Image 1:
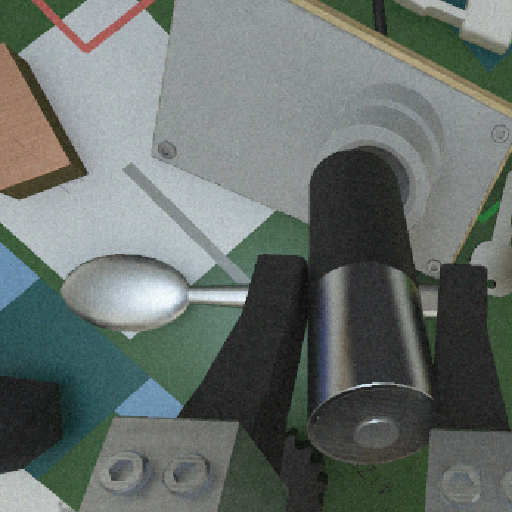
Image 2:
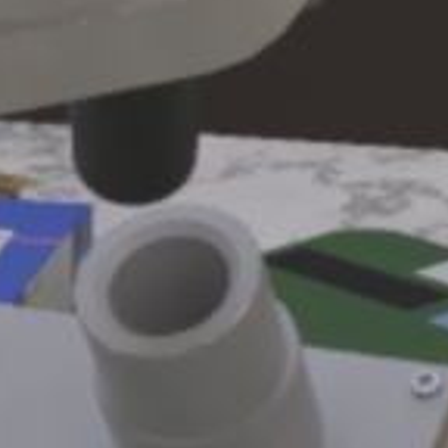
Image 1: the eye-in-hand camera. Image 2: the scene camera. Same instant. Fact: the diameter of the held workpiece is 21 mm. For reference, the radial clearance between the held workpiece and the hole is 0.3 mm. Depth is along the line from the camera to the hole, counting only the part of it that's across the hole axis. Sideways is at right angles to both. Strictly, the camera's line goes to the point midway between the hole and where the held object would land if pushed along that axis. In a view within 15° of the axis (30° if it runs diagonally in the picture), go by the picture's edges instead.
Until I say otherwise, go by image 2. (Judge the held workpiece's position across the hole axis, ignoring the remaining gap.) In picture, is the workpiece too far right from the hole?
Yes
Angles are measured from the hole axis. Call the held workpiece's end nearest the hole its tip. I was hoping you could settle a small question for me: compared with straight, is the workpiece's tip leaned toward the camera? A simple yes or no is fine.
No
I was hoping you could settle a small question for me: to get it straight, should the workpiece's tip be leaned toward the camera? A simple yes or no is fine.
Yes
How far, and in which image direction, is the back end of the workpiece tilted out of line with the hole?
9.2° to the right
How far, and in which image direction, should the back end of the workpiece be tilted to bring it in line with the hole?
9.2° to the left
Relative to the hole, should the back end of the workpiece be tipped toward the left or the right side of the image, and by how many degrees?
Toward the left side, 9.2 degrees
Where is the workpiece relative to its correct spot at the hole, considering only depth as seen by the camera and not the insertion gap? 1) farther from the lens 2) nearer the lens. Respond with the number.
1
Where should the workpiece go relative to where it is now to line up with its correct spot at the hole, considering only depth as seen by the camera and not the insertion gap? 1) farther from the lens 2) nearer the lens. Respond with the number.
2
